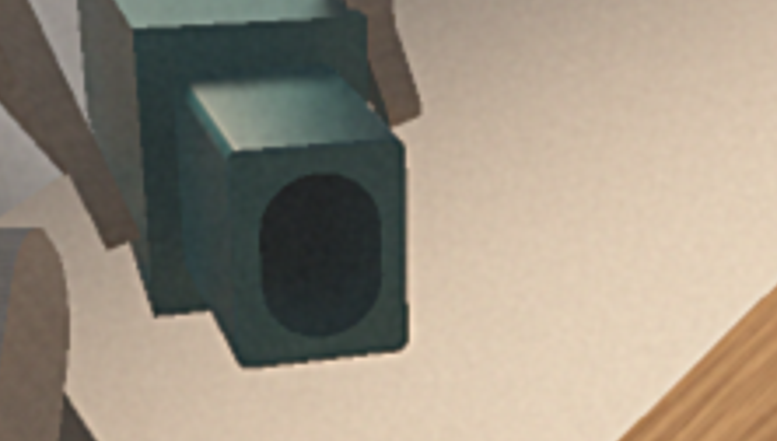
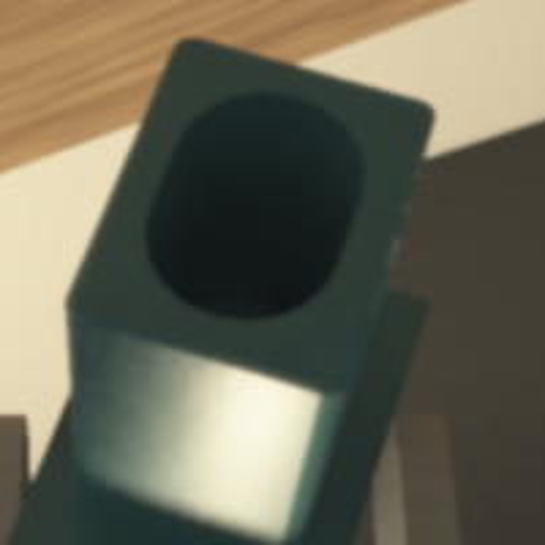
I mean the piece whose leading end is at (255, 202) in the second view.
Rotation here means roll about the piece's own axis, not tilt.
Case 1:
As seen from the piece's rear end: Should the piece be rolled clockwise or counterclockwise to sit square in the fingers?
clockwise

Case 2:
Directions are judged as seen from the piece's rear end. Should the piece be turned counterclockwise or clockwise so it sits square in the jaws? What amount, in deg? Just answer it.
20 degrees clockwise

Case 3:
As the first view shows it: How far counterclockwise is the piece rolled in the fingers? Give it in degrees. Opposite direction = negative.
-20

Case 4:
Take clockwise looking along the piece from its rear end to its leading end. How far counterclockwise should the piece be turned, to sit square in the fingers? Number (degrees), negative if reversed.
-20
